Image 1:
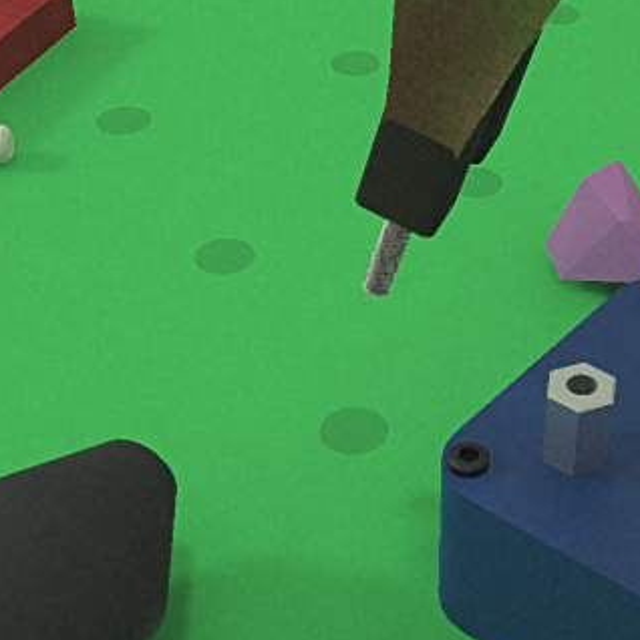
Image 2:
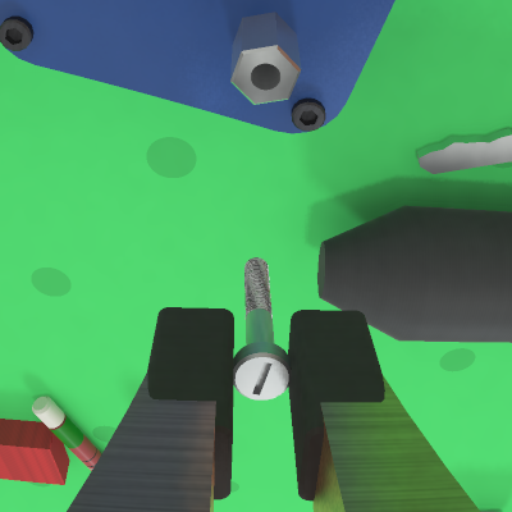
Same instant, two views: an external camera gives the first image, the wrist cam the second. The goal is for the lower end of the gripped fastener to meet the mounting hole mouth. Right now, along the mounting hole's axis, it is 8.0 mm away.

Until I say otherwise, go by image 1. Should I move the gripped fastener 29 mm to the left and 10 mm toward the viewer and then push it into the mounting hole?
Not yet. That move goes the wrong way. Swing the gripped fastener's tail end 15 degrees to the left and 7 degrees away from the viewer, pivoting on its leading end. Shift the gripped fastener 29 mm to the right and 10 mm toward the viewer. Then push it straight in.
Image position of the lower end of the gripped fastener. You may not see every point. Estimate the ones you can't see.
[376, 287]
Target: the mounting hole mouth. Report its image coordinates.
[581, 384]
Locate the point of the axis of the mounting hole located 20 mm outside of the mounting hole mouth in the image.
[592, 270]
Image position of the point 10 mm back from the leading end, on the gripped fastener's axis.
[394, 237]
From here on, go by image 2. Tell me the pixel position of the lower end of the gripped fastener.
[256, 267]
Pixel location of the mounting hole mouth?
[265, 76]
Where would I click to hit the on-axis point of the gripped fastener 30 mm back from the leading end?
[261, 376]
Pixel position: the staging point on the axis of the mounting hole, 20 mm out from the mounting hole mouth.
[267, 153]
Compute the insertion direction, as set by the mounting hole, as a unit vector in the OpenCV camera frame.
[0.06, -0.67, 0.74]
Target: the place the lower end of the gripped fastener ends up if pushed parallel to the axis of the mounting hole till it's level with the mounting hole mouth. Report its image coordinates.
[256, 235]
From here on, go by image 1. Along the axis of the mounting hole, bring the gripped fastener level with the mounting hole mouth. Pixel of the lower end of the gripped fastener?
[376, 331]
